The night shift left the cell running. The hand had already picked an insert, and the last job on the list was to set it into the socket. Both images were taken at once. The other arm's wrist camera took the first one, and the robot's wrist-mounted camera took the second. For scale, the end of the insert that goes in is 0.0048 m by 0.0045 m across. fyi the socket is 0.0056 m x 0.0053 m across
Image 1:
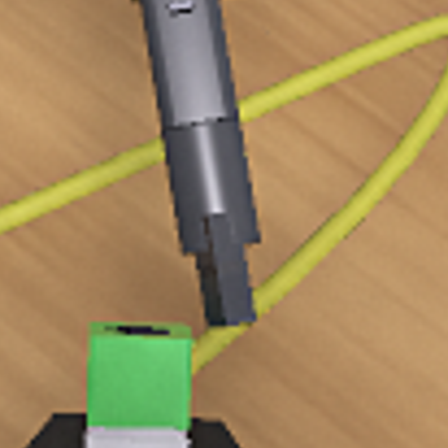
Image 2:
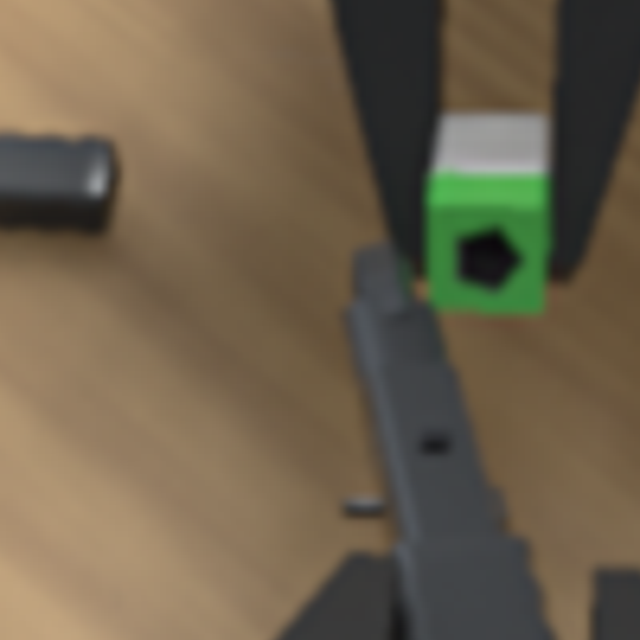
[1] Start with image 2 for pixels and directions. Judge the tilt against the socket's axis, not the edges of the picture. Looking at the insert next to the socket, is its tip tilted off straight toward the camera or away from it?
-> Its tip is tilted off toward the camera.
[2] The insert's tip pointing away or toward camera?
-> toward
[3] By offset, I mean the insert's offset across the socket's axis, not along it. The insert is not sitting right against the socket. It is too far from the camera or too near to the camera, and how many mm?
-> Too far from the camera, by 1.4 mm.
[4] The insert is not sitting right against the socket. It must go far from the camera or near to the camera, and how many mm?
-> Near to the camera, by 1.4 mm.
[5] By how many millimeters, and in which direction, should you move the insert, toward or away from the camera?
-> 1.4 mm toward the camera
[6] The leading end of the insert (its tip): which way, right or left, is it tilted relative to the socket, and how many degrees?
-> Left, 13°
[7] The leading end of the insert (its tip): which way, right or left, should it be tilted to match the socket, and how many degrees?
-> Right, 13°
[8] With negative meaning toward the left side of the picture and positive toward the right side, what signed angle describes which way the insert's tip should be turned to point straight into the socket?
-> +13°
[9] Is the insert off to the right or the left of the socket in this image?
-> The left
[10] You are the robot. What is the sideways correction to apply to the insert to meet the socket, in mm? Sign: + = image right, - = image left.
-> +8.4 mm
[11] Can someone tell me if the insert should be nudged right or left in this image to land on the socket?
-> It should be nudged right.
